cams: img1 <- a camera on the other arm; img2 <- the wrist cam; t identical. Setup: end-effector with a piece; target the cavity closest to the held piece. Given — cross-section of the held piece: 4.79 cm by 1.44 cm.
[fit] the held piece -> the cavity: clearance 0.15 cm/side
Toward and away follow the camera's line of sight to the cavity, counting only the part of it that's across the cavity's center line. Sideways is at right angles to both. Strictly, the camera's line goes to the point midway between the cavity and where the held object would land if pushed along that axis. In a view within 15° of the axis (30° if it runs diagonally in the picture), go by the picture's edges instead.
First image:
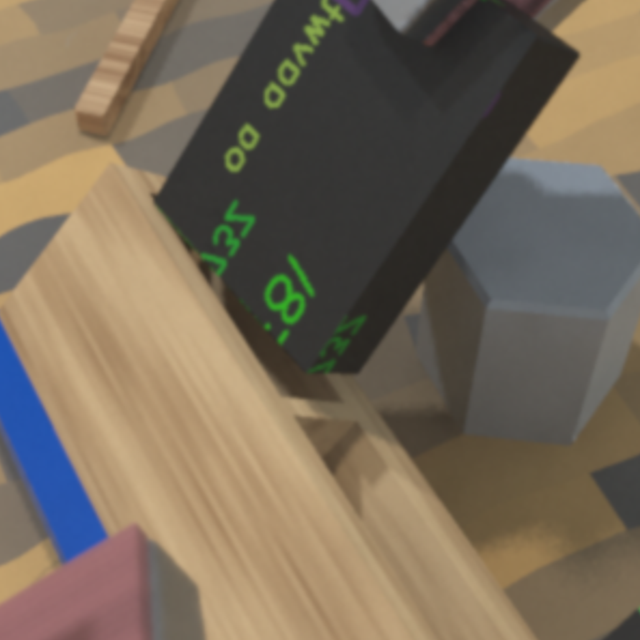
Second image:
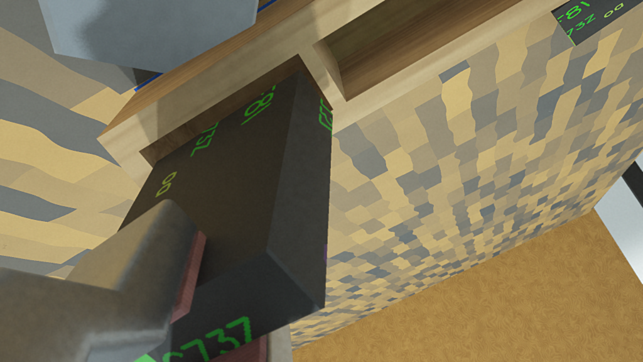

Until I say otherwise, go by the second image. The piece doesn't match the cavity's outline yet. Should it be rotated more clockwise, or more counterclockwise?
It should be rotated more clockwise.
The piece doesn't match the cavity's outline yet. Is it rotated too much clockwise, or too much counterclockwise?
It's rotated too much counterclockwise.
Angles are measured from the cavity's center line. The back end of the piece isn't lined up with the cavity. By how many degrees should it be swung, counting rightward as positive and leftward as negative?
+2°
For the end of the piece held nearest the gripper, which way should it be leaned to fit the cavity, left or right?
right
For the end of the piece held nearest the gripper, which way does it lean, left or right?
left
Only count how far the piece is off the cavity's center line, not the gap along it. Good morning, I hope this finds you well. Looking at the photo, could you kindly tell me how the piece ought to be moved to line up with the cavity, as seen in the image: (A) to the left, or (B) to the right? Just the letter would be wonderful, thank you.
A
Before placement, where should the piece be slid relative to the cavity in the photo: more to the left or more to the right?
It should be slid more to the left.
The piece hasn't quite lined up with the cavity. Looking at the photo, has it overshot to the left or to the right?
It has overshot to the right.
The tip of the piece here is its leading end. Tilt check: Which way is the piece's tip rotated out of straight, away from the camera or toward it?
The tip is rotated 6° toward the camera.
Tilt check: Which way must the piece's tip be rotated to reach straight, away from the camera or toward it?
The tip must be rotated 6° away from the camera.
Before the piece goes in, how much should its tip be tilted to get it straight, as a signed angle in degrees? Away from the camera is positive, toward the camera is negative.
+6°
